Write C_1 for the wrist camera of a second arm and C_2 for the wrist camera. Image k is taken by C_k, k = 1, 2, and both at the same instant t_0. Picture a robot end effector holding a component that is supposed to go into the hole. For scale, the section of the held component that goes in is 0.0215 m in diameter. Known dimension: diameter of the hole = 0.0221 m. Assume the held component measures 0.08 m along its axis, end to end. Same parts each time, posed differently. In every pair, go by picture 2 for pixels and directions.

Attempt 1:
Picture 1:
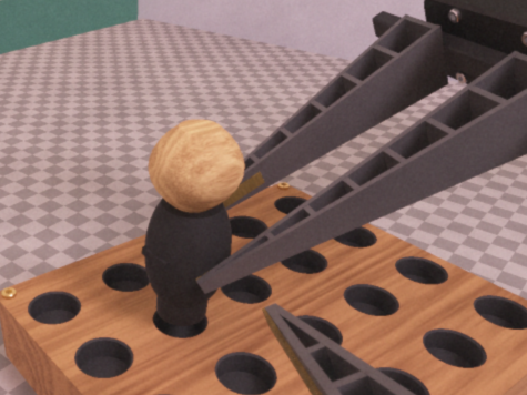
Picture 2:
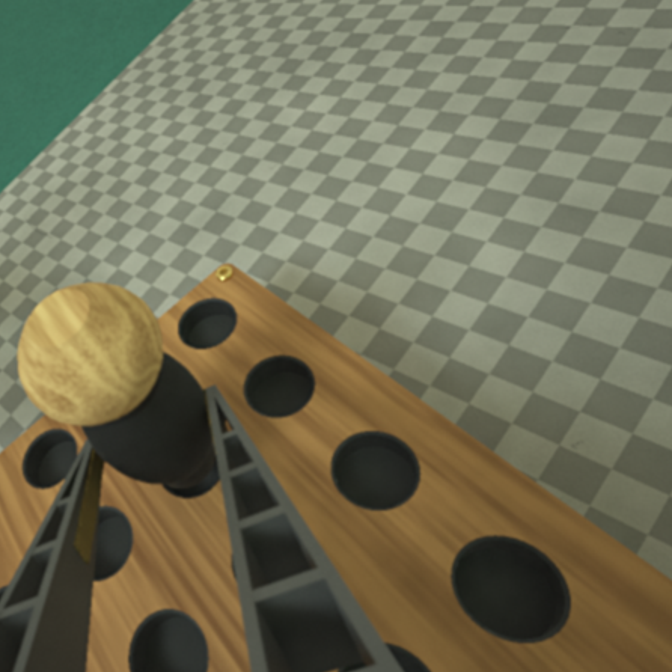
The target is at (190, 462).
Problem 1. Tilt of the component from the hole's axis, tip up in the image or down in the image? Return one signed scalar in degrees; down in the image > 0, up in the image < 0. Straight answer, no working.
0

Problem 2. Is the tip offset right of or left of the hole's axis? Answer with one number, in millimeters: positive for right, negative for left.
0

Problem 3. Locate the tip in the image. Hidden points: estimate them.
(184, 456)

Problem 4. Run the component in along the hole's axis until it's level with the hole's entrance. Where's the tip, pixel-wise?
(190, 462)

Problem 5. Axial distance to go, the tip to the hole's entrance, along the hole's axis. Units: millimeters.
5 mm

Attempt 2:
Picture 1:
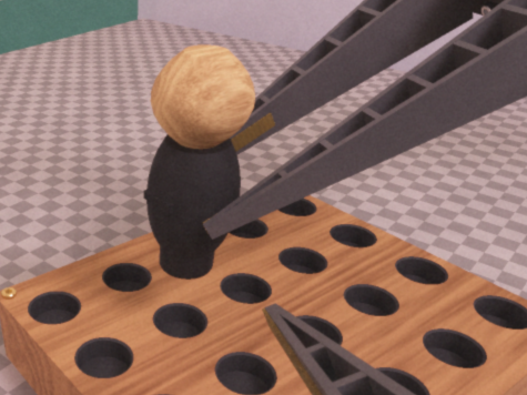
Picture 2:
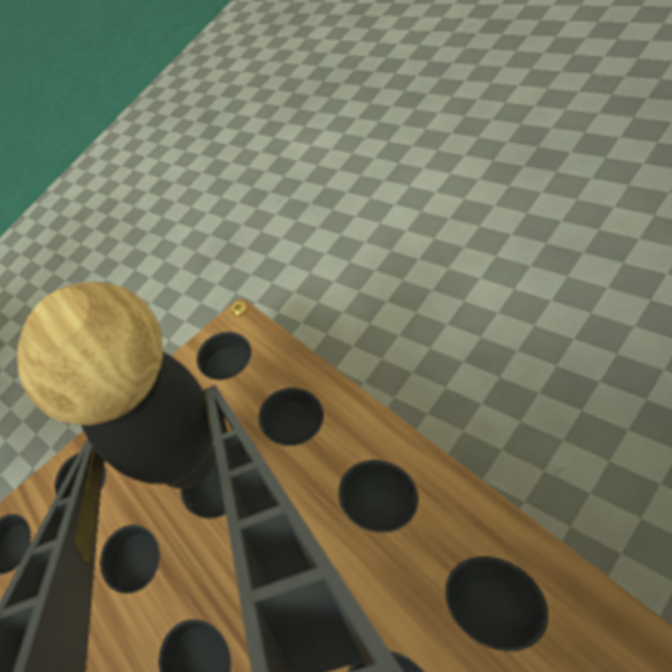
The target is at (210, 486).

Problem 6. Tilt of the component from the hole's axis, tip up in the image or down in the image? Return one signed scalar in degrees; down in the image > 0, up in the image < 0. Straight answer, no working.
0

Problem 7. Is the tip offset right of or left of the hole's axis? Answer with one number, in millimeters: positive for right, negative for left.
0

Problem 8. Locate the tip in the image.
(184, 457)

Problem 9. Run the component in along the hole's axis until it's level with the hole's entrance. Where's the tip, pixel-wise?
(210, 486)

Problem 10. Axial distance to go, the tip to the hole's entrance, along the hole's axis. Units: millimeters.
29 mm

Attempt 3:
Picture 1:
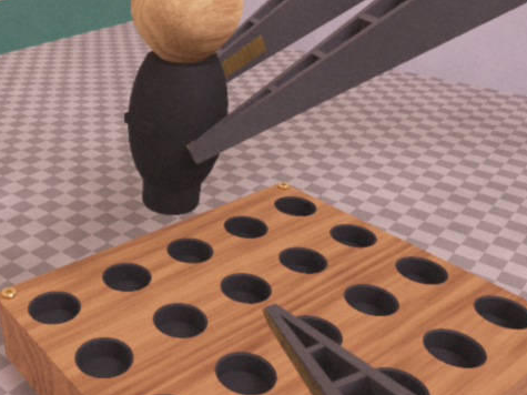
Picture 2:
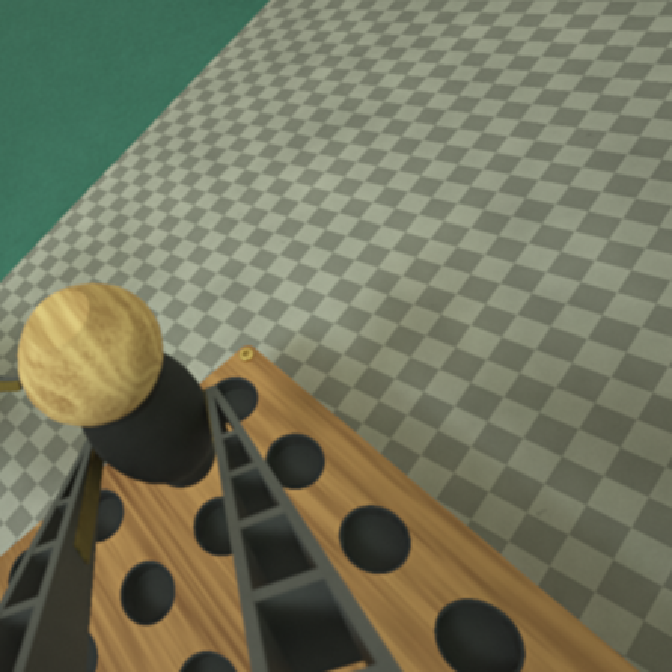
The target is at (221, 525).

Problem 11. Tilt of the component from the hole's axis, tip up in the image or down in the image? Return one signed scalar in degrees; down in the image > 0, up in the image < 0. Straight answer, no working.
-1

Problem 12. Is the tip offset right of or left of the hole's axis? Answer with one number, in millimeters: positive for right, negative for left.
+4

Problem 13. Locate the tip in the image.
(184, 456)

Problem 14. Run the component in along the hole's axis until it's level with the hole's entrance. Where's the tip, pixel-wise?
(229, 505)

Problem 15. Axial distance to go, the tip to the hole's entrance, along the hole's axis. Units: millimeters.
55 mm

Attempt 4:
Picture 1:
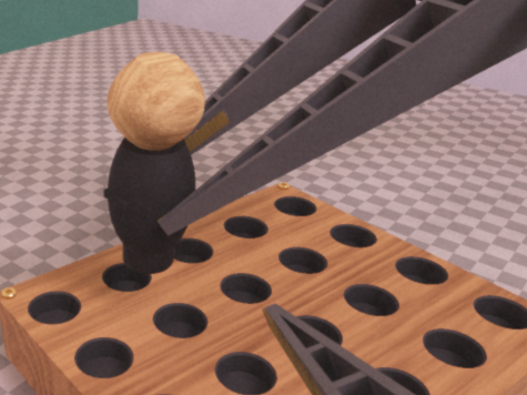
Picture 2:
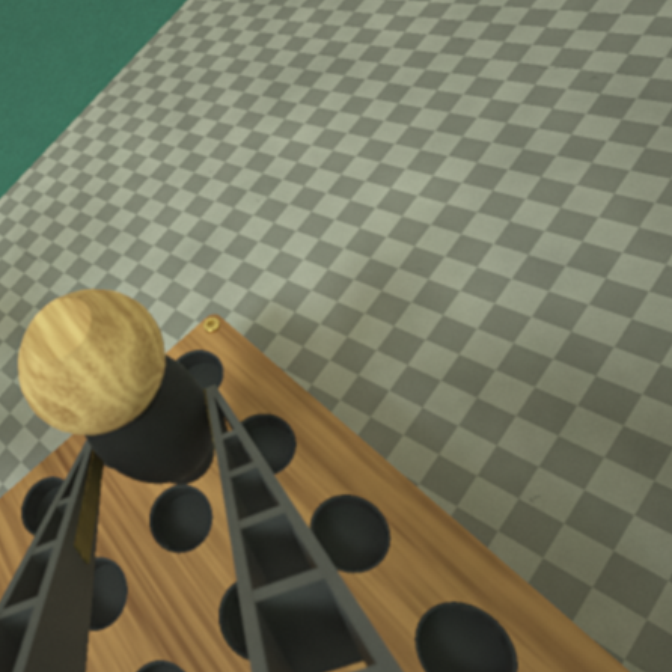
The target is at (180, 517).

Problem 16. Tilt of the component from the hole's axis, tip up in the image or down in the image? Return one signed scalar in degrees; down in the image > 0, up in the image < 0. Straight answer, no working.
0

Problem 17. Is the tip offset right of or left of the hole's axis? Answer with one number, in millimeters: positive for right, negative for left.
+10

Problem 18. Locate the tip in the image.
(183, 453)

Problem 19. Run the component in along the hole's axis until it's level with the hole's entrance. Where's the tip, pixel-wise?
(204, 474)

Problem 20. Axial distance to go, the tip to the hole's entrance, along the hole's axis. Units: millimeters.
25 mm
